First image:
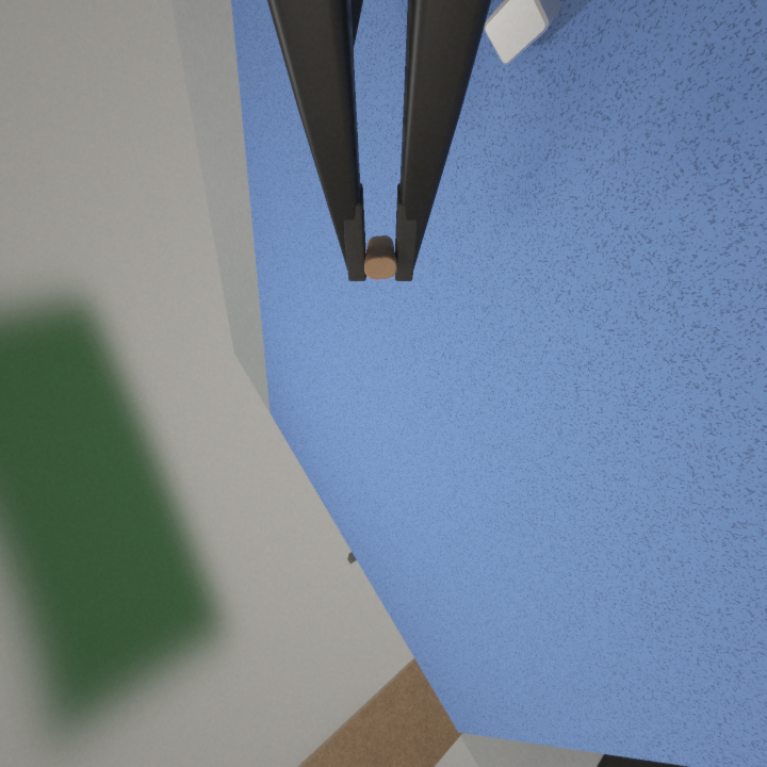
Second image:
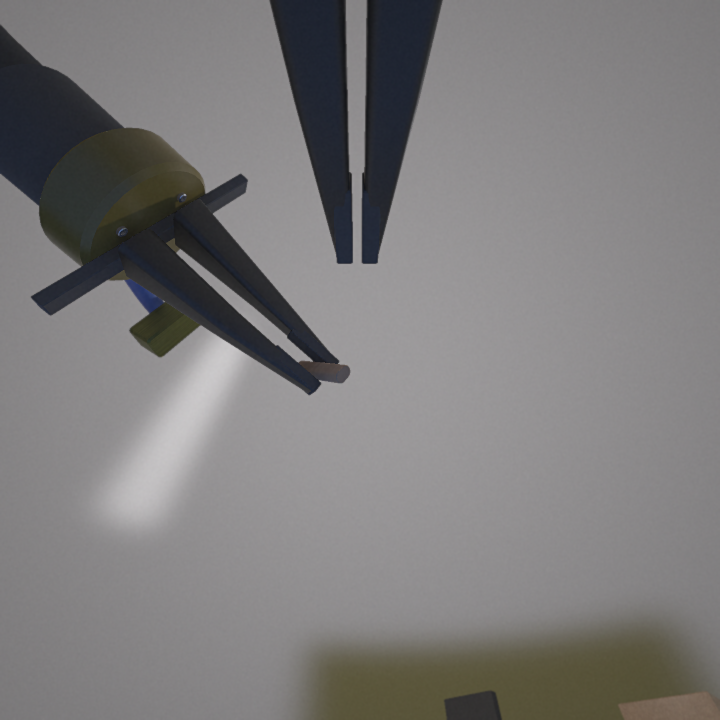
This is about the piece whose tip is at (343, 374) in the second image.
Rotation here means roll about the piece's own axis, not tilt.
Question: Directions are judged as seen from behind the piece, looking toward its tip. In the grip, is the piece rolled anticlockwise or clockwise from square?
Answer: Anticlockwise

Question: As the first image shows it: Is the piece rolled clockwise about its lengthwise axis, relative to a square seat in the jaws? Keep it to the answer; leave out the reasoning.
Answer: No
